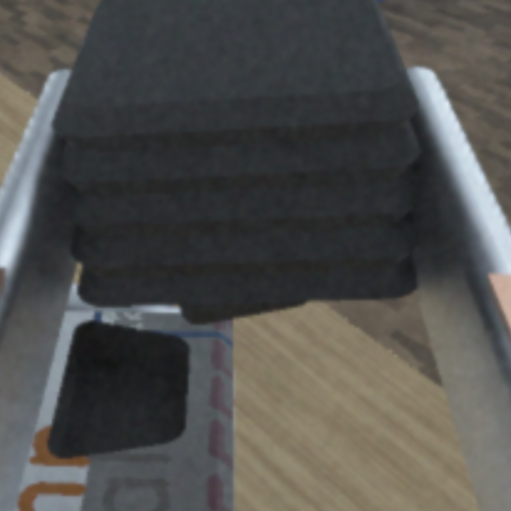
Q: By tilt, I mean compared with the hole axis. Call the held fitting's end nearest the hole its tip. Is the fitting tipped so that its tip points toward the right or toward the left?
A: Its tip points toward the right.
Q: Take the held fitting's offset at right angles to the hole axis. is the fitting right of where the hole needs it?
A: yes
